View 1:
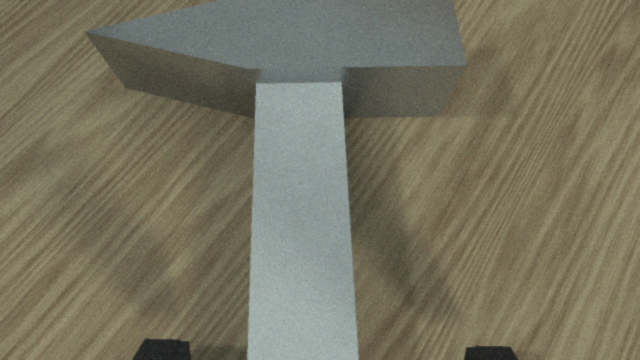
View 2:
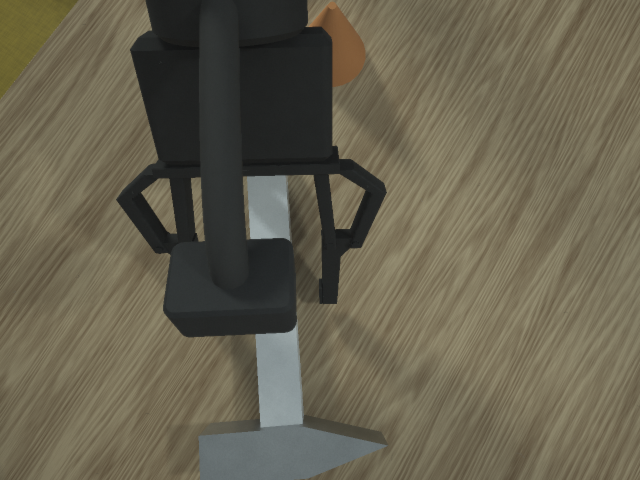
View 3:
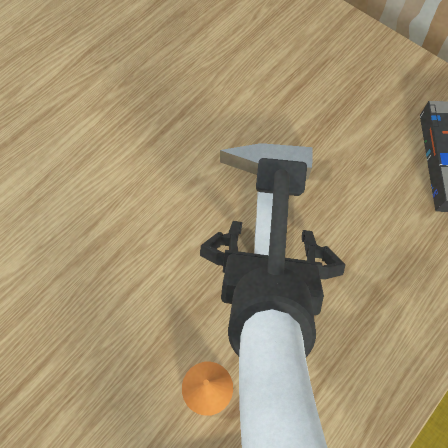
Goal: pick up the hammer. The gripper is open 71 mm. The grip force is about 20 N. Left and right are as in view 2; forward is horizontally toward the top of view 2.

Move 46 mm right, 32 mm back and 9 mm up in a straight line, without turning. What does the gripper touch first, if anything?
The hammer
